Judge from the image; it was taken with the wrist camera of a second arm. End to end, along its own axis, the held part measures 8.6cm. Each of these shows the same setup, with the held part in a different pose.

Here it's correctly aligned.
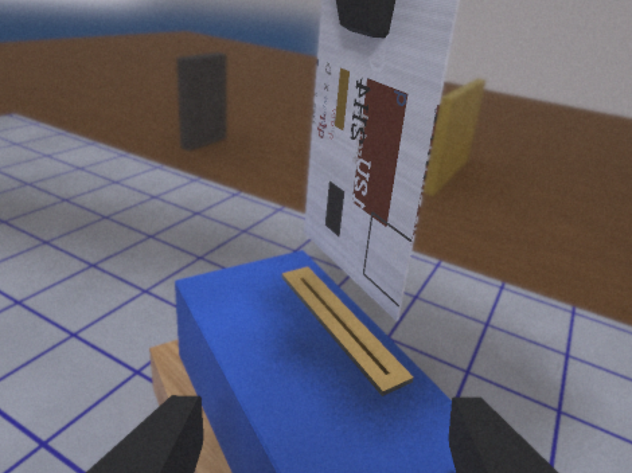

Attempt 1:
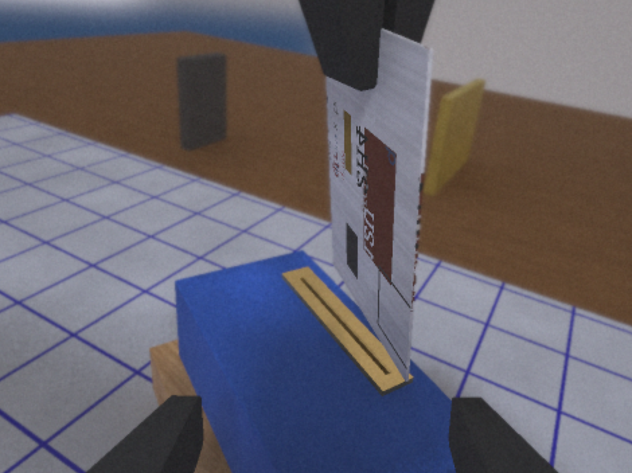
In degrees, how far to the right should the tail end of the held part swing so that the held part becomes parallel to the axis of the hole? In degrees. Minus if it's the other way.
6

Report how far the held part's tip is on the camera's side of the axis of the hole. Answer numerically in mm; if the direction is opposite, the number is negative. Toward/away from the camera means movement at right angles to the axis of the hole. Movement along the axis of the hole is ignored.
10.5

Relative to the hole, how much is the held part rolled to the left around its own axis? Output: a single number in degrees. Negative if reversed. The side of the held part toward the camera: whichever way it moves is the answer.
11
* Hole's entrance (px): (339, 318)
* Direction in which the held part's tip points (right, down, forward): [0.02, 0.86, 0.51]

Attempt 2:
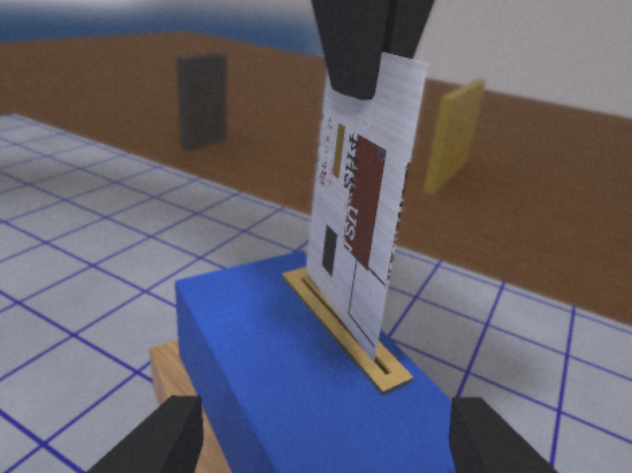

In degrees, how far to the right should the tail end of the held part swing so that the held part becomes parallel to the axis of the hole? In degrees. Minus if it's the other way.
-1

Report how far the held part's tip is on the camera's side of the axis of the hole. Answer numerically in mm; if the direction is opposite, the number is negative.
-2.2

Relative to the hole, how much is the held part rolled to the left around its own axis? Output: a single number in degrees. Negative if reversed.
8
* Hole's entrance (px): (339, 318)
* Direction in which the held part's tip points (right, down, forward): [-0.12, 0.92, 0.36]
